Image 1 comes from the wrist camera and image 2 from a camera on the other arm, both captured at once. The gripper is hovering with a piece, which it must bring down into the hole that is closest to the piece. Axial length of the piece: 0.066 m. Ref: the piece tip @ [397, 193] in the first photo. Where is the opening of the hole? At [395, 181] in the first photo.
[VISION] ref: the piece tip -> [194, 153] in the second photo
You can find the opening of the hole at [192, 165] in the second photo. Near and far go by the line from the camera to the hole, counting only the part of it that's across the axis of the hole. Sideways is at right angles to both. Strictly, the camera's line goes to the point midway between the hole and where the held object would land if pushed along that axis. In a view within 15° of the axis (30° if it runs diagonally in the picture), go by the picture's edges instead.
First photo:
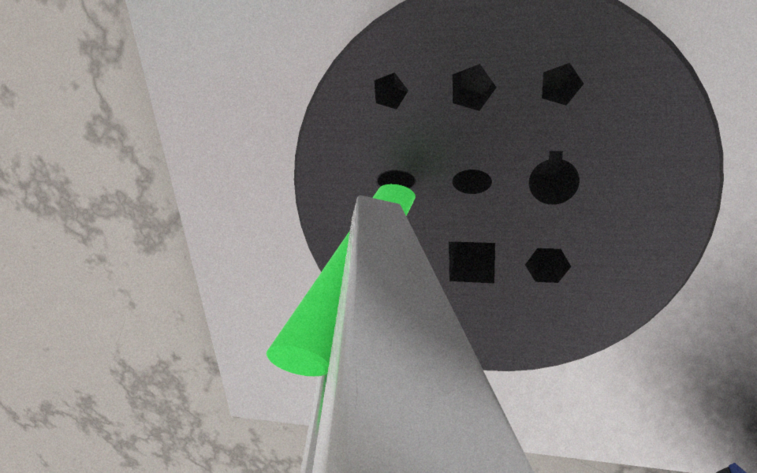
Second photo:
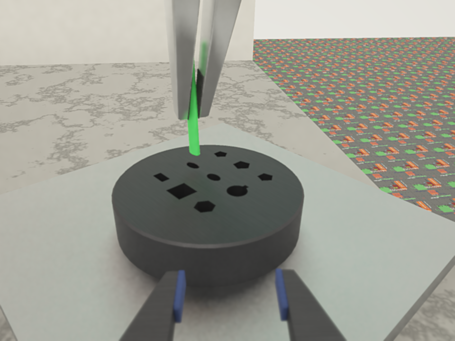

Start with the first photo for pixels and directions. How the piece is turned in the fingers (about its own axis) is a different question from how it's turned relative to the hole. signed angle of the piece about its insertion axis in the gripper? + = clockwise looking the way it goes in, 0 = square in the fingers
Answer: -10°
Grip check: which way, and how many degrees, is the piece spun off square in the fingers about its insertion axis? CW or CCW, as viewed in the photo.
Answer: CCW 10°
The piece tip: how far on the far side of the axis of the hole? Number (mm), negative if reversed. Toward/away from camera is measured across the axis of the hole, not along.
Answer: -1.3
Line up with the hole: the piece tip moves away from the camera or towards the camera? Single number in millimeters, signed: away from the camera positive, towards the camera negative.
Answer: 1.3
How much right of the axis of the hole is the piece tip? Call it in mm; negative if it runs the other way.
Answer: 1.9
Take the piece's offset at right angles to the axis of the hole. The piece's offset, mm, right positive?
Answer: 1.9 mm
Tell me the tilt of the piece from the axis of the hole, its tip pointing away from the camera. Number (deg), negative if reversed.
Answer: -2
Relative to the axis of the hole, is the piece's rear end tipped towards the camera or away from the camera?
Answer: Away
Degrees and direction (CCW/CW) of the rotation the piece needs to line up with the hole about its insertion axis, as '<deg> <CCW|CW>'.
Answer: 9 CCW
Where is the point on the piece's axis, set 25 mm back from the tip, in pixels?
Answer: [371, 236]
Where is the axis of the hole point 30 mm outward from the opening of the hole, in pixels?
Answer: [368, 224]
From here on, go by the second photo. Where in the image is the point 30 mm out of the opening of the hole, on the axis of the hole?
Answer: [191, 121]
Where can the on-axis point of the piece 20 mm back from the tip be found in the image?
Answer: [192, 123]
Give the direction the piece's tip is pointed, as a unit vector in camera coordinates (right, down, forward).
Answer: [0.02, 0.87, 0.49]
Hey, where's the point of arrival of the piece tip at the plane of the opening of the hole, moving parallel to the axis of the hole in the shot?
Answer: [195, 166]
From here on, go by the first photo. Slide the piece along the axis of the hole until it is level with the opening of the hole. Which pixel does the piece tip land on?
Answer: [403, 181]
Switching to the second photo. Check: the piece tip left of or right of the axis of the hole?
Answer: Right
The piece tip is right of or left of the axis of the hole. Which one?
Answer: Right
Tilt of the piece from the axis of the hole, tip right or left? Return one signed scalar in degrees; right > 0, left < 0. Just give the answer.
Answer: 2
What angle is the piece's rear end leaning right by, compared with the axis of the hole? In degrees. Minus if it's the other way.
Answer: -2
